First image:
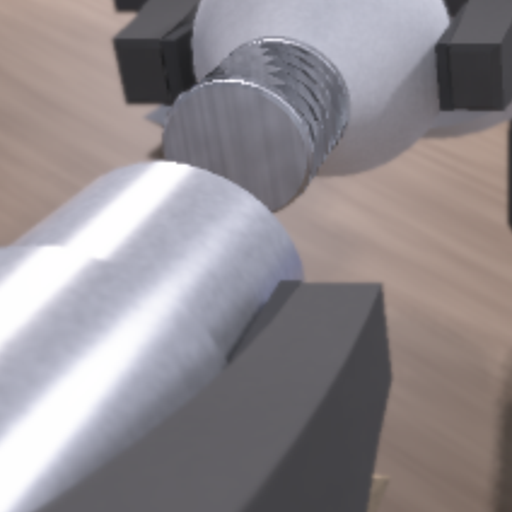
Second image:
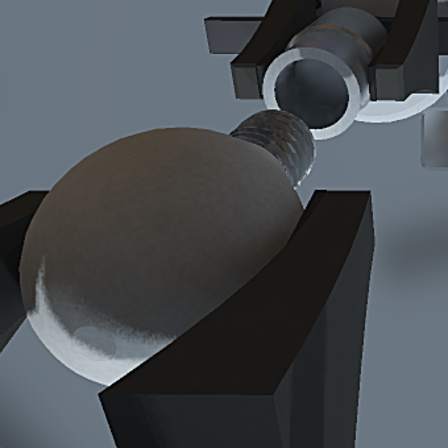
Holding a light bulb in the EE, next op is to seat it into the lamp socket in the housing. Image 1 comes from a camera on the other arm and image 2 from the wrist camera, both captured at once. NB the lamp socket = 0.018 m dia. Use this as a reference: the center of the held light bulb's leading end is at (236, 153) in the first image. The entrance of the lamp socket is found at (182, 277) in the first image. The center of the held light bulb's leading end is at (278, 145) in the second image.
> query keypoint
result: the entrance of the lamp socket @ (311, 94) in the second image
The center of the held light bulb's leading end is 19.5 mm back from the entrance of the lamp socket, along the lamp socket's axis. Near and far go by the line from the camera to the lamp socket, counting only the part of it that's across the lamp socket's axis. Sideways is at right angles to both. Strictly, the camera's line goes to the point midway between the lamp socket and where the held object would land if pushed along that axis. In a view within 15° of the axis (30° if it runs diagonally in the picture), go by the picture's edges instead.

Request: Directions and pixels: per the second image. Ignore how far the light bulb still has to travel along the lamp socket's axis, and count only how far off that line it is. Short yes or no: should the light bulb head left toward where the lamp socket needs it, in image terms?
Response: No
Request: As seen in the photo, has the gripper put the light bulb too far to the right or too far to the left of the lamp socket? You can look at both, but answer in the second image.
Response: It has put it too far to the left.
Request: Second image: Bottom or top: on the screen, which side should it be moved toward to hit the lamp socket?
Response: top
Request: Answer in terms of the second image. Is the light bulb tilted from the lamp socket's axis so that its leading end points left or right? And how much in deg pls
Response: 3.0° right
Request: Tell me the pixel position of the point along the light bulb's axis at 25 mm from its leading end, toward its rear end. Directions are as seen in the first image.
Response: (301, 81)
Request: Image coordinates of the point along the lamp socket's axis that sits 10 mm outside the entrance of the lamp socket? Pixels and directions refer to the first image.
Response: (225, 229)
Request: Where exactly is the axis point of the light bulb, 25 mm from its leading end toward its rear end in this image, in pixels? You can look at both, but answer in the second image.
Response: (222, 205)
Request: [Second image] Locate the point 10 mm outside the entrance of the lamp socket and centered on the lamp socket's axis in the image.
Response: (299, 109)
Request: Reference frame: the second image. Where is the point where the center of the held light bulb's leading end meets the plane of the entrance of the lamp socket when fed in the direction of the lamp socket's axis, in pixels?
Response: (305, 112)
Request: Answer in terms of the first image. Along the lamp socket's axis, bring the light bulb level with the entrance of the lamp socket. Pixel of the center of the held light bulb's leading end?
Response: (151, 234)
